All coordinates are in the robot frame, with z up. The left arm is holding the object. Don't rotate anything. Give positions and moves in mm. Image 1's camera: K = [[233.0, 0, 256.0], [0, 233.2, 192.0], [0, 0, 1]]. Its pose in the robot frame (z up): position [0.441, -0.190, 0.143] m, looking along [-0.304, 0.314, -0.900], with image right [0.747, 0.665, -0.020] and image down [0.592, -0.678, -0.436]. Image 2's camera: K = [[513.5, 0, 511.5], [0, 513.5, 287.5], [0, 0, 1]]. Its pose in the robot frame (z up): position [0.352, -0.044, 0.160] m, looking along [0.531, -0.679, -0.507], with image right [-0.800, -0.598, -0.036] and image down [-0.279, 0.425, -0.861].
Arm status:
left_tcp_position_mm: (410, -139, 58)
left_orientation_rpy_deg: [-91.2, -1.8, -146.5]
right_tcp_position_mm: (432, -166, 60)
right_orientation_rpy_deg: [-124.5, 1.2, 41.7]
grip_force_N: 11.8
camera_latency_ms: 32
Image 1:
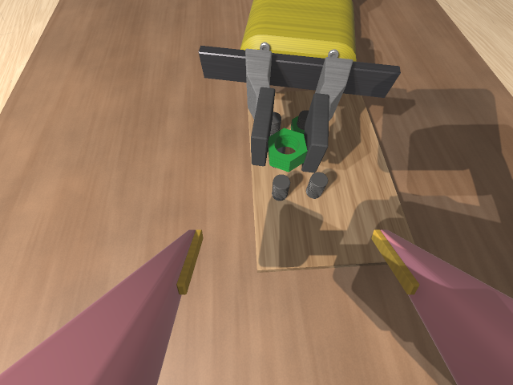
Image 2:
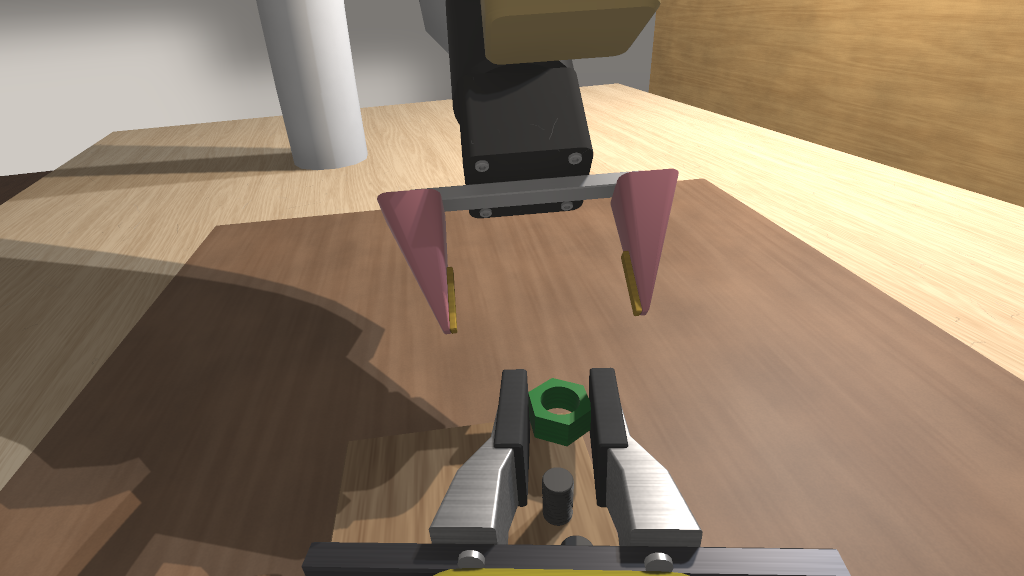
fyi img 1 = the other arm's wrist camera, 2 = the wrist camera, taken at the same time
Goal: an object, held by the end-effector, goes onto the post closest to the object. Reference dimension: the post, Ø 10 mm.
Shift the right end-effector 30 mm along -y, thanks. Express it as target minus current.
(0, -30, 0)

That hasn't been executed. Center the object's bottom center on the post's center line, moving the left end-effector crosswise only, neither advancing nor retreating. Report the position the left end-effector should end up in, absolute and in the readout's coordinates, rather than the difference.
(410, -139, 58)
